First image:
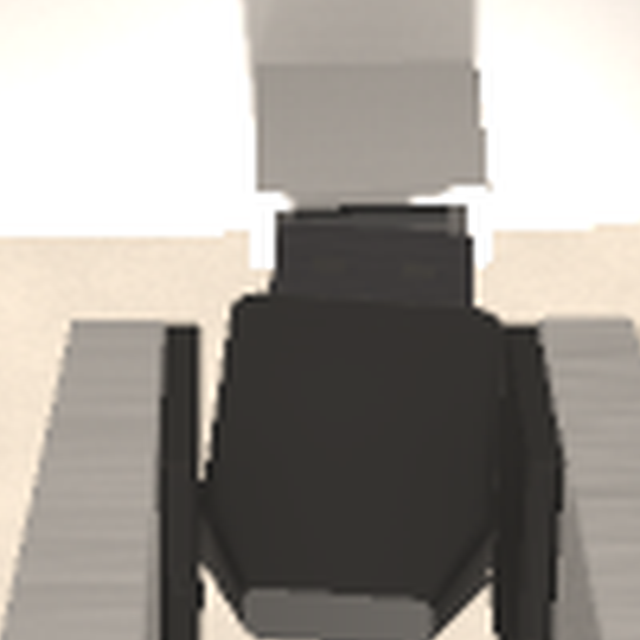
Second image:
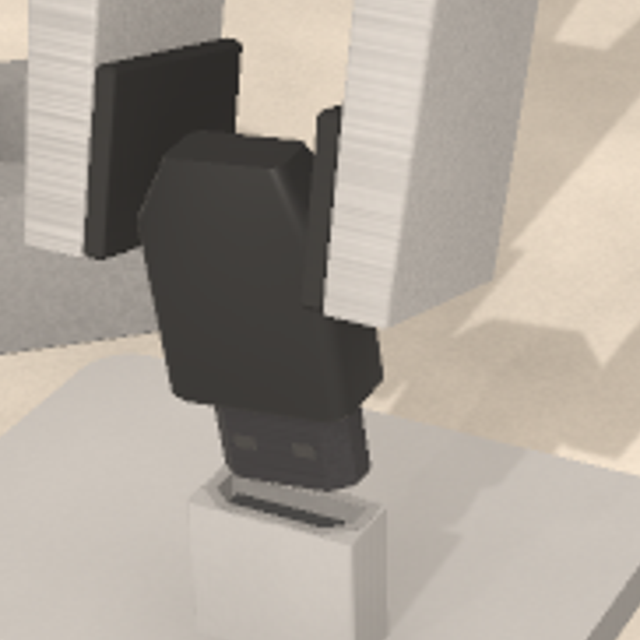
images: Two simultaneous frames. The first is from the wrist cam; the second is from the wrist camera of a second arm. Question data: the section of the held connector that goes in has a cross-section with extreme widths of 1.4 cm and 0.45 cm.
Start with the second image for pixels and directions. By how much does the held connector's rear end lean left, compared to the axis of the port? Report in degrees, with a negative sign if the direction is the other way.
7
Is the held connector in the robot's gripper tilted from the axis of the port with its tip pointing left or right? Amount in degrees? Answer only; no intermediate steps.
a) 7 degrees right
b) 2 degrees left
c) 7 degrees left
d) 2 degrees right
a
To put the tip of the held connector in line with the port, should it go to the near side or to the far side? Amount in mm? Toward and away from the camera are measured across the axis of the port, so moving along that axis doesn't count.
near side, 0.7 mm
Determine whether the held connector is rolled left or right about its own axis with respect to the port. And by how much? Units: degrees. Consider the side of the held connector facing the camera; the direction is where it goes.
left, 1 degree
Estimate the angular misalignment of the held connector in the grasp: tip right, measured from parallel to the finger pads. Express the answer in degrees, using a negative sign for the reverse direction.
6
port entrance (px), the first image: [371, 230]
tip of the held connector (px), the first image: [377, 246]
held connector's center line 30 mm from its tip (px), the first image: [341, 584]
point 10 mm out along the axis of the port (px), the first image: [377, 327]
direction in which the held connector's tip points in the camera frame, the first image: [0.11, -0.59, 0.80]
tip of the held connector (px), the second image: [293, 473]
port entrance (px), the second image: [286, 503]
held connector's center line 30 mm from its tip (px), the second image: [240, 179]
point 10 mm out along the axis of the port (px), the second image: [283, 409]
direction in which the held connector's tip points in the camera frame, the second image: [0.12, 0.85, 0.52]
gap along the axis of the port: 2.8 mm
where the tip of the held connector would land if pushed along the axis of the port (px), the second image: [294, 498]
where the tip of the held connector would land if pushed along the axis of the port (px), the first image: [375, 220]
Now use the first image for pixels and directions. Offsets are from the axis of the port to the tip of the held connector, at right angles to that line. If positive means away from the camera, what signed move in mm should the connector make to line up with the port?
+0.9 mm
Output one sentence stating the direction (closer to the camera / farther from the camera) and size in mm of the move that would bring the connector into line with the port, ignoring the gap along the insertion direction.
Move it 0.9 mm farther from the camera.
